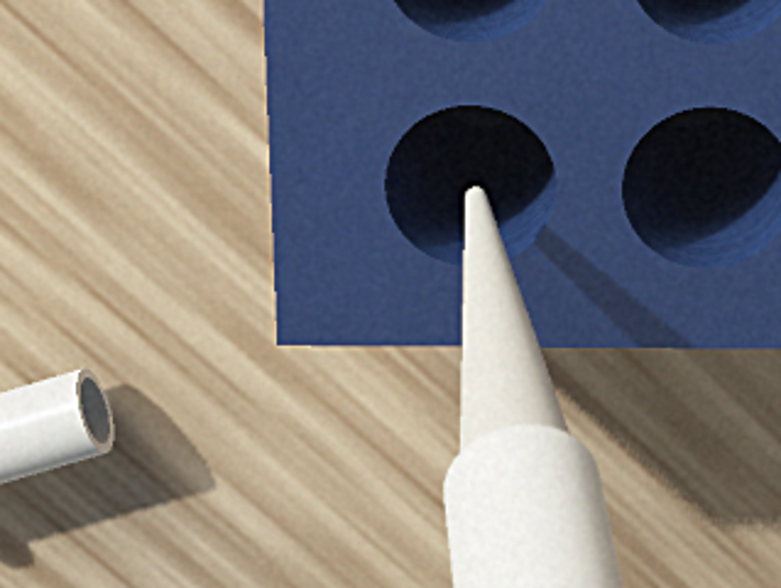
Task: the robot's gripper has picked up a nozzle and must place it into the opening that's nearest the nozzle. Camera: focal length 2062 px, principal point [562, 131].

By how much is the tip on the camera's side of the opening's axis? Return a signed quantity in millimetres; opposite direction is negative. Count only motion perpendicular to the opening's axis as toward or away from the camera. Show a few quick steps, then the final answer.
Tip at [475, 195], opening at [470, 186]
Gap along the axis ≈ 4.5 mm
Pushed straight in, it lands at [477, 180]
Its miss has a component of 7.0 px towards the camera
Scale that way ≈ 8.93 px/mm
Offset = 7.0 / 8.93 = 0.8 mm
Final answer: 0.8
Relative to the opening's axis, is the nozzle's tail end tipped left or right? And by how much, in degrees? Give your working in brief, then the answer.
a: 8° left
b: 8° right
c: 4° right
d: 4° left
Tip at [475, 195]
50 mm back along its center line: [526, 513]
If it were straight, that would be at [451, 420]
The difference has a component of 86.3 px right
At about 12.37 px/mm, that's 86.3 / 12.37 = 7.0 mm
Its tail end leans asin(7.0 / 50) = 8° that way, so its tip points left
Final answer: b
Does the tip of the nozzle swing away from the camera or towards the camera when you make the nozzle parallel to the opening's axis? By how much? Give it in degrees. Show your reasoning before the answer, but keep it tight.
Tip at [475, 195]
50 mm back along its center line: [526, 513]
If it were straight, that would be at [451, 420]
The difference has a component of 91.4 px away from the camera
At about 11.03 px/mm, that's 91.4 / 11.03 = 8.3 mm
Its tail end leans asin(8.3 / 50) = 10° that way, so its tip points towards the camera
Final answer: 10° away
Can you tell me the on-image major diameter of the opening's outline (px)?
172
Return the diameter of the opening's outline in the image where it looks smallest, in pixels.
160
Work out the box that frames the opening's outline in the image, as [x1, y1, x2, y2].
[385, 105, 556, 265]
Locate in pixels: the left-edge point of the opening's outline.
[385, 177]
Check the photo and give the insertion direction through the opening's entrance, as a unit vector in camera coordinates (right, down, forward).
[0.00, -0.33, 0.94]
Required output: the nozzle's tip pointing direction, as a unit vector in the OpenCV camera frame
[-0.12, -0.49, 0.86]
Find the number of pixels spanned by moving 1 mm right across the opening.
9.5
